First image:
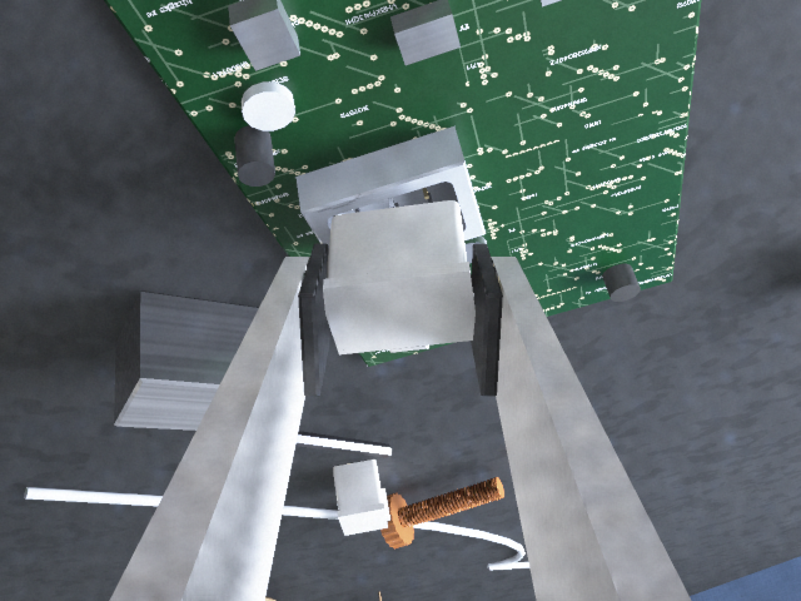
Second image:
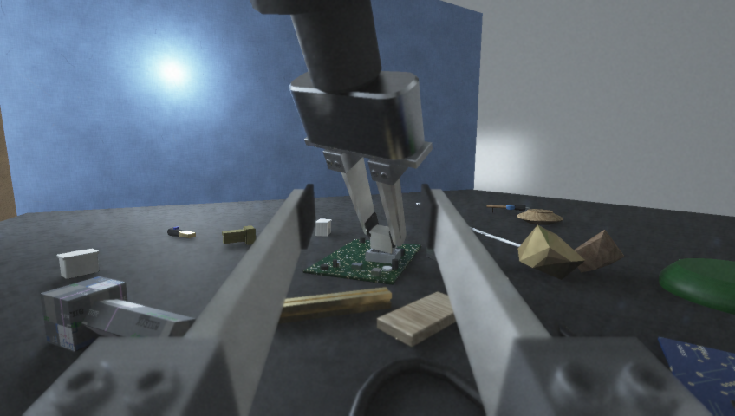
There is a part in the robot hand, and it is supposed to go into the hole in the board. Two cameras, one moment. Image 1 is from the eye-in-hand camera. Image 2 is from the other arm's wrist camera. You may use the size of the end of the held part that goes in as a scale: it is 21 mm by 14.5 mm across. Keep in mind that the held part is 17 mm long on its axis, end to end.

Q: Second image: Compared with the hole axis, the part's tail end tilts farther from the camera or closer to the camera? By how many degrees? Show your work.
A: If it were straight, the part would be seen about 75° from end-on
It's seen about 59° from end-on
Its tail end leans 75 - 59 = 16° closer to the camera, so its leading end points farther from the camera
Answer: Closer, 16 degrees
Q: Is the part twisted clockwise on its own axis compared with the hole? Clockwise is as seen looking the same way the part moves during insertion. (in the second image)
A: Yes
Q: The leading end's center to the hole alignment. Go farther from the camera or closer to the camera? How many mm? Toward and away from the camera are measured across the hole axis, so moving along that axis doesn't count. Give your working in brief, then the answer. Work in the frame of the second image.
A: The second image: leading end at (383, 247), hole at (383, 250)
The first image: leading end at (400, 240), hole at (398, 225)
Let g be the gap along the axis, d the offset away from the second image's camera, and s the offset to the right in the second image
s ≈ 0.2 mm
In the second image it looks 3.0 mm out along the axis: 0.96 g + 0.27 d = 3.0
In the first image it looks -0.2 mm across the axis (right is positive): 0.41 d - 0.91 s = -0.2
Solving: g = 3.1 mm, d = 0.0 mm
Answer: 0.0 mm
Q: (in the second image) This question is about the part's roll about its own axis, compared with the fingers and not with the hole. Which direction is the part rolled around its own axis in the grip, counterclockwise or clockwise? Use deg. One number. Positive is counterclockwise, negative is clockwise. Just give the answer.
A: +9
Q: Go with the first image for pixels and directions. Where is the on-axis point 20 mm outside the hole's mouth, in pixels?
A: (420, 325)
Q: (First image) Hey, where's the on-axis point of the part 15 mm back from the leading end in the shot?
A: (400, 304)
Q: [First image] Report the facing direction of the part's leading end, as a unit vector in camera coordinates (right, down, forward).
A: [0.00, -0.71, 0.70]
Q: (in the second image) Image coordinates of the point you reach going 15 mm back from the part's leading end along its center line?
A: (384, 232)
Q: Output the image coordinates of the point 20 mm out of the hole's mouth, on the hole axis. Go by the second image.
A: (383, 229)
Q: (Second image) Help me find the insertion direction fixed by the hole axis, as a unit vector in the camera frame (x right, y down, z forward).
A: [0.00, 0.99, 0.14]
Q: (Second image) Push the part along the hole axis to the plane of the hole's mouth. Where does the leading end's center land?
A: (383, 250)
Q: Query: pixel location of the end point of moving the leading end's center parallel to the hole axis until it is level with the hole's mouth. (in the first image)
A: (397, 225)
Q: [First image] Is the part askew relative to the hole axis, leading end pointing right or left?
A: Right
